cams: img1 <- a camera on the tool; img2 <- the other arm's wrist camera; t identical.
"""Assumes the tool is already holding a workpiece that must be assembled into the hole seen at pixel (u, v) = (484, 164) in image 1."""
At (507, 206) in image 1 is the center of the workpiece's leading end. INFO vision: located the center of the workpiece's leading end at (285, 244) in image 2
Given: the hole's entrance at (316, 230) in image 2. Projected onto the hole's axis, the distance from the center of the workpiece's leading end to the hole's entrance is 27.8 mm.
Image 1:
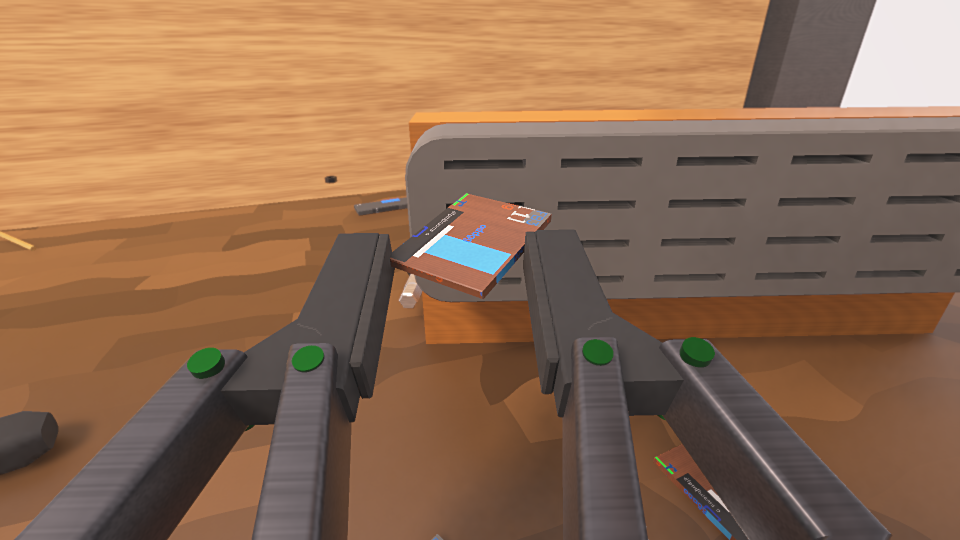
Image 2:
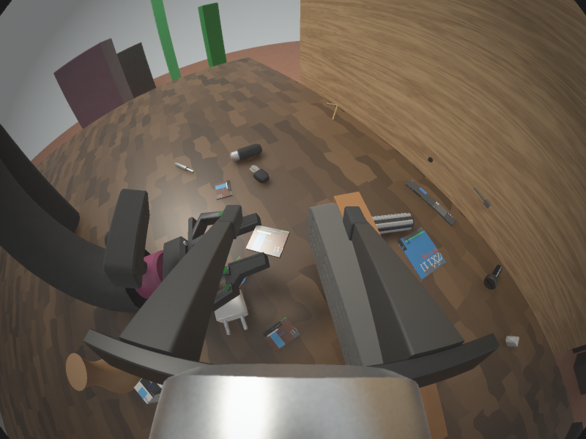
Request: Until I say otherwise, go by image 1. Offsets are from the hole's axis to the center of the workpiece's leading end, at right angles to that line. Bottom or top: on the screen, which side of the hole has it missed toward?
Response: bottom

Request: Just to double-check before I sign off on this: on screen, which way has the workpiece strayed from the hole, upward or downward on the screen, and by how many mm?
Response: Downward, 3.7 mm
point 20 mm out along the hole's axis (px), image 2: (293, 235)
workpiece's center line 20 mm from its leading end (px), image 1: (463, 247)
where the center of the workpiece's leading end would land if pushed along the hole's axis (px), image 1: (499, 176)
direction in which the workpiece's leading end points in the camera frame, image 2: [0.93, 0.18, -0.34]
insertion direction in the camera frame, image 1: [-0.02, -0.46, 0.89]
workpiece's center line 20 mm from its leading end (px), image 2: (263, 239)

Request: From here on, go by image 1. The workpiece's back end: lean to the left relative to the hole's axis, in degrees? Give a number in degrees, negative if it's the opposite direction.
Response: 32

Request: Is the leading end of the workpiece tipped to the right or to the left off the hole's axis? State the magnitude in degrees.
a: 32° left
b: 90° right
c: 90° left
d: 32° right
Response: d

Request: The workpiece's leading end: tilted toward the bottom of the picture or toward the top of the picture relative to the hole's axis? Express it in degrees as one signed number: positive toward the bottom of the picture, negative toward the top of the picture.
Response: -11

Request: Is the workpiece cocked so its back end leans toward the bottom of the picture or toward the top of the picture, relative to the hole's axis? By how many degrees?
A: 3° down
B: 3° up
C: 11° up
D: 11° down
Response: D
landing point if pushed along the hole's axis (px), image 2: (317, 237)

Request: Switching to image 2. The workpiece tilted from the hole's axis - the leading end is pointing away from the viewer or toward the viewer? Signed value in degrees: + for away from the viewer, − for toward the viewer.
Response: -26

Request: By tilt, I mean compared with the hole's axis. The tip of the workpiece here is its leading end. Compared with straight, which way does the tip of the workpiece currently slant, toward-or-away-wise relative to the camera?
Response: Toward the camera

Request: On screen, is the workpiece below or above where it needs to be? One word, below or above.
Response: below

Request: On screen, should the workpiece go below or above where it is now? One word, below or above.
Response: above

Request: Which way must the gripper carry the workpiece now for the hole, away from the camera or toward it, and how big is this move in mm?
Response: Toward the camera, 1.3 mm.

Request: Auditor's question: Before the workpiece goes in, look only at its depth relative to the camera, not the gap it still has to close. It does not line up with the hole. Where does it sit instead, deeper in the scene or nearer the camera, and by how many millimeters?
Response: Deeper in the scene, 1.3 mm
